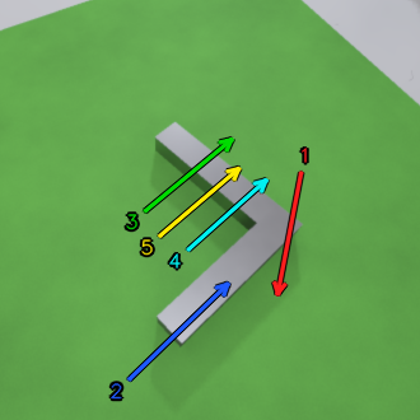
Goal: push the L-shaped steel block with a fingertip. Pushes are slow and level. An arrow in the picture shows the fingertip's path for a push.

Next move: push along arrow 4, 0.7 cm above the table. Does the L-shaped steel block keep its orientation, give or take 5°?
Yes
